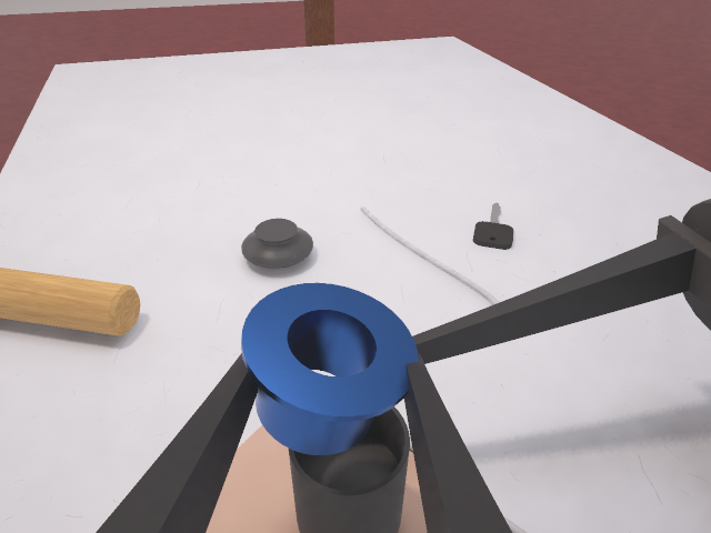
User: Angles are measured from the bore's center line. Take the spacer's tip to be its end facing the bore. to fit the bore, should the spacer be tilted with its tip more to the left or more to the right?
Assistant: right
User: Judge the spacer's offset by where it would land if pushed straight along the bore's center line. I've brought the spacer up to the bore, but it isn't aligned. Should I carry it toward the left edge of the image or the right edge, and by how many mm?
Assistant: The right edge, 9.8 mm
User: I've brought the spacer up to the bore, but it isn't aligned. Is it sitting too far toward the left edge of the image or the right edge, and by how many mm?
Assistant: The left edge, 9.8 mm
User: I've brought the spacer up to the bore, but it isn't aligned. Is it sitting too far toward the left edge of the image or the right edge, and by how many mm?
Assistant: The left edge, 9.8 mm
